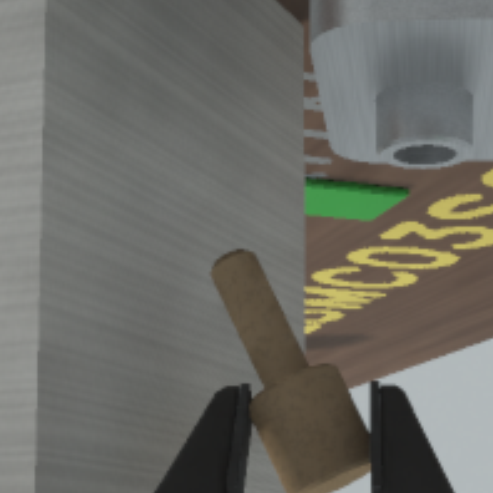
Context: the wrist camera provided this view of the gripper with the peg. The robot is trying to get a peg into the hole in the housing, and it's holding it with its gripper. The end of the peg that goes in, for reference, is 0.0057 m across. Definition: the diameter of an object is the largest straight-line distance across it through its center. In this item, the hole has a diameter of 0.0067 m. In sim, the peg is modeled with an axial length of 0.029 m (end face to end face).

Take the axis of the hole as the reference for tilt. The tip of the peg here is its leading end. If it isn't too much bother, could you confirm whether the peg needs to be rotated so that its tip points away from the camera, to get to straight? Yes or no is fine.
No
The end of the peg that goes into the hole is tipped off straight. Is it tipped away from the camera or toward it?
away
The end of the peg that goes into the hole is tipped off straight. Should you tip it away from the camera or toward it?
toward
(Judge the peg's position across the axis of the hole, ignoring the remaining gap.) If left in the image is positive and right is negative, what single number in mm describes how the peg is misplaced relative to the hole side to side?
+21.5 mm
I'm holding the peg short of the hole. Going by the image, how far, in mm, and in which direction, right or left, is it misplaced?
21.5 mm, left
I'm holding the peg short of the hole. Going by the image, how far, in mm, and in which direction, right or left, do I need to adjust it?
21.5 mm, right
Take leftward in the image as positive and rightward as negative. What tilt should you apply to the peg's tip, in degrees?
-25°
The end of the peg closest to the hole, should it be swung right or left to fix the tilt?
It should be swung right.
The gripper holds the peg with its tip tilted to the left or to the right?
The tip is tilted to the left.
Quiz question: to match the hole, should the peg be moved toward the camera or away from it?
Toward it
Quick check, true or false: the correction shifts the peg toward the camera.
True
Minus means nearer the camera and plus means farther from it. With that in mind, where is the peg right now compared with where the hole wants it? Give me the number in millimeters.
+14.3 mm
